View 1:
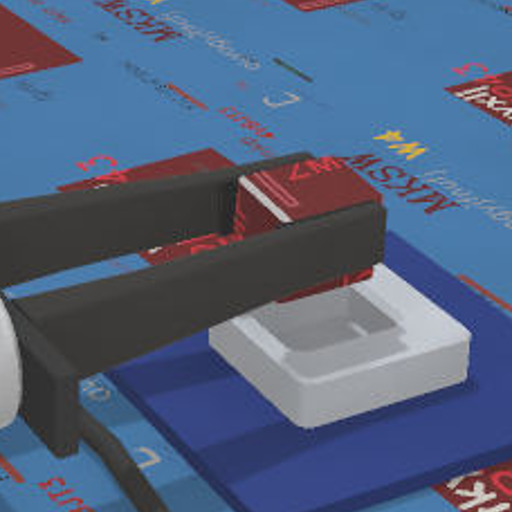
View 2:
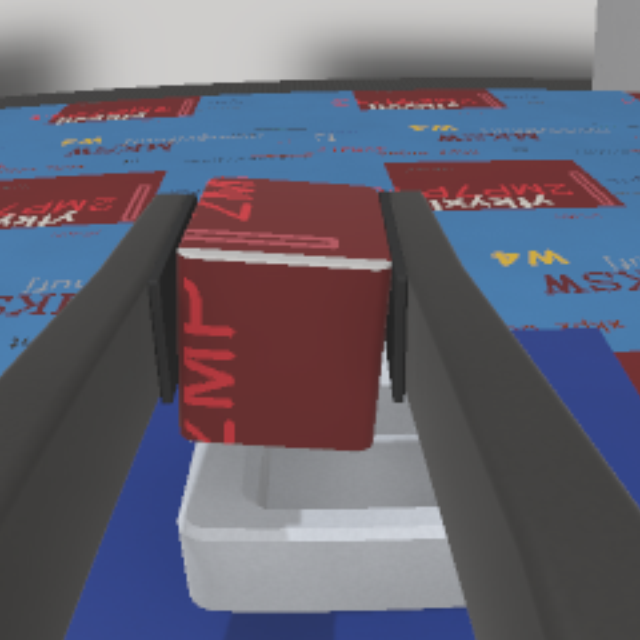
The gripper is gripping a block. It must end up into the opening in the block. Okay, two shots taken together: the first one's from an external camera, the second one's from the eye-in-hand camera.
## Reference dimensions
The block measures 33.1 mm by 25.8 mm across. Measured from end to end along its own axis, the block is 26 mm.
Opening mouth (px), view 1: (323, 312)
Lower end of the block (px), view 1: (301, 267)
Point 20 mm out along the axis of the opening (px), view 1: (327, 247)
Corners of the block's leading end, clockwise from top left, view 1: (227, 257), (325, 231), (376, 278), (276, 306)
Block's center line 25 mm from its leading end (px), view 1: (310, 190)
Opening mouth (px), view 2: (351, 431)
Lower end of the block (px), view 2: (280, 384)
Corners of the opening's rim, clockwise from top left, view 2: (270, 376), (428, 374), (452, 496), (254, 500)
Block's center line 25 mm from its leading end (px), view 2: (289, 223)
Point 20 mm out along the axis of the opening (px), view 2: (349, 312)
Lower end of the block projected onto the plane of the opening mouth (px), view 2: (283, 436)
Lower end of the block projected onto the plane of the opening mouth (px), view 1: (299, 296)
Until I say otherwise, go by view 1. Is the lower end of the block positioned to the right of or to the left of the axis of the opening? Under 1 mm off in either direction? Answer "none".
Left
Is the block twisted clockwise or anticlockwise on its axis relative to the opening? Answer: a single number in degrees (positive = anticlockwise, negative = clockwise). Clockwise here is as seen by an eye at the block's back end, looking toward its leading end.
0.7
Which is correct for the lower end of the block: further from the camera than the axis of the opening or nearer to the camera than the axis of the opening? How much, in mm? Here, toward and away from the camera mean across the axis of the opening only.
Further, 8 mm
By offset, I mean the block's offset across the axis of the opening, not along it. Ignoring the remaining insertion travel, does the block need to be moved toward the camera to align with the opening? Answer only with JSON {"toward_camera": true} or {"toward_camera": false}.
{"toward_camera": true}
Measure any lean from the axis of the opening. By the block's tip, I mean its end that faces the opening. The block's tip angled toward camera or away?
away
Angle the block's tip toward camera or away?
toward
